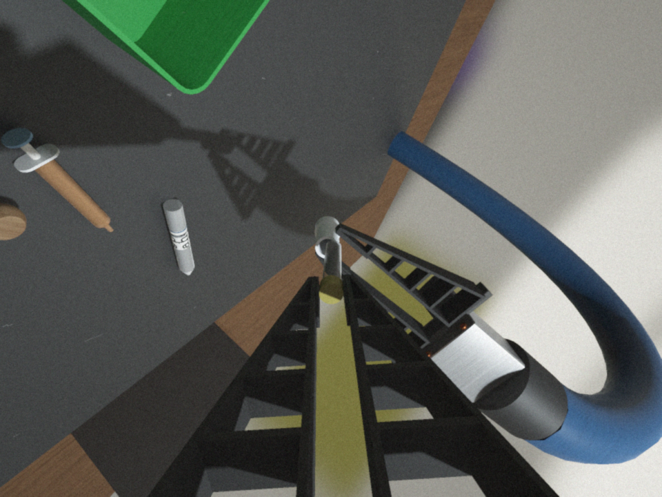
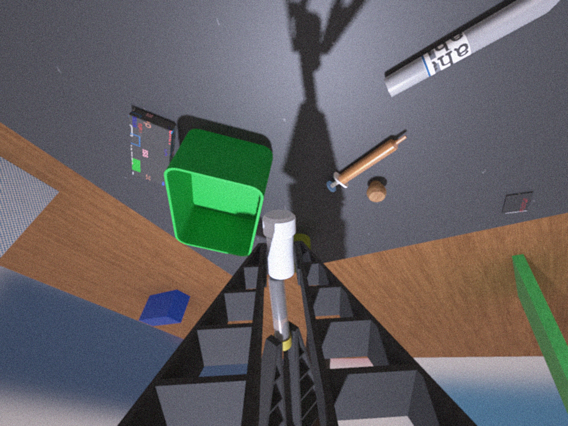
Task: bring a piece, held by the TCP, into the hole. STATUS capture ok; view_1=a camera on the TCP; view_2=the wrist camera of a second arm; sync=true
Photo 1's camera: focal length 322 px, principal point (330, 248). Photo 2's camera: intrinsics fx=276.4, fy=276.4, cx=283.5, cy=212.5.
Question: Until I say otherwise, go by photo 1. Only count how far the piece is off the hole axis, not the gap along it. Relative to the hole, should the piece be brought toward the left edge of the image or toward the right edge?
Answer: It should be brought toward the left edge.
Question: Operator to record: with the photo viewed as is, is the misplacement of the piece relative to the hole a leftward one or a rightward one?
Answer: Rightward
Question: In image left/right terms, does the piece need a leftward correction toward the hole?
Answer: Yes
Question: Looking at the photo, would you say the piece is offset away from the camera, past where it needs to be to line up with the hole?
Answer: No
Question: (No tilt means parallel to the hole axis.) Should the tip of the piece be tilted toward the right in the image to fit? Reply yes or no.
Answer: no
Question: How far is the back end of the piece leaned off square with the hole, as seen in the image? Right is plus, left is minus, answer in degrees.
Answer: -2°
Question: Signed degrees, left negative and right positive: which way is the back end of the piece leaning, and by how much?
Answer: -2°
